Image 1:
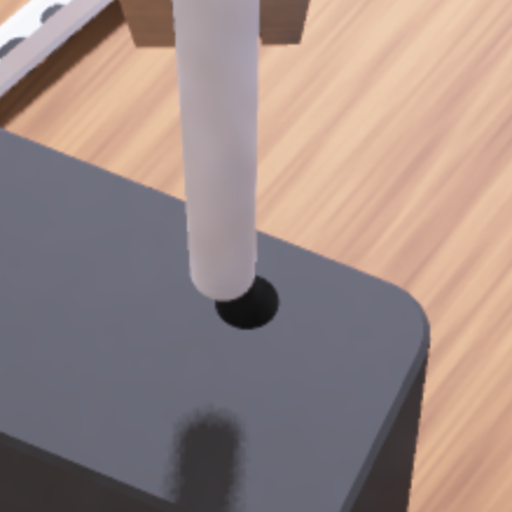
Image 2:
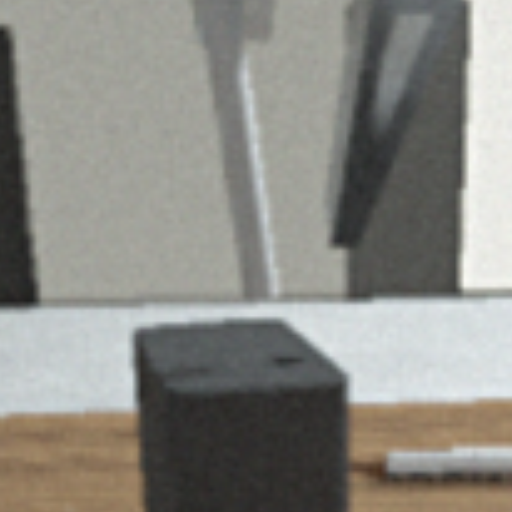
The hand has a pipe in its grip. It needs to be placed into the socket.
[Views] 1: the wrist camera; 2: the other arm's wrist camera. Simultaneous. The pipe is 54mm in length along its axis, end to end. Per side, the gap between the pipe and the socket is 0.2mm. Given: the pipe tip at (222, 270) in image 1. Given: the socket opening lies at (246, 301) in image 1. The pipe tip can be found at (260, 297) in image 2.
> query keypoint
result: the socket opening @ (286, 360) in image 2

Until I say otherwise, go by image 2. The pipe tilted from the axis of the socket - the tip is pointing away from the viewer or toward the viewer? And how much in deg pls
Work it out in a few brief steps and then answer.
If it were straight, the pipe would be seen about 81° from end-on
It's seen about 75° from end-on
Its tail end leans 81 - 75 = 6° toward the viewer, so its tip points away from the viewer
Final answer: 6° away

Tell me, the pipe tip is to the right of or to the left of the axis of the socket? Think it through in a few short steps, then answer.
Tip at (260, 297), socket at (286, 360)
Gap along the axis ≈ 11.6 mm
Pushed straight in, it lands at (262, 362)
Its miss has a component of 23.9 px to the left
Scale that way ≈ 5.38 px/mm
Offset = 23.9 / 5.38 = 4.4 mm
Final answer: left

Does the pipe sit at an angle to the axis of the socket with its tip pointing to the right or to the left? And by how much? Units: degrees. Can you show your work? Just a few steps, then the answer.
Tip at (260, 297)
30 mm back along its center line: (234, 118)
If it were straight, that would be at (255, 113)
The difference has a component of 20.8 px to the left
At about 5.87 px/mm, that's 20.8 / 5.87 = 3.5 mm
Its tail end leans asin(3.5 / 30) = 7° that way, so its tip points to the right
Final answer: 7° right
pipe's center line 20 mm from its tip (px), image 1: (220, 171)
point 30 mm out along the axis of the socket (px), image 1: (239, 113)
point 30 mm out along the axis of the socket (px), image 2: (283, 185)
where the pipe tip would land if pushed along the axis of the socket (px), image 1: (226, 334)
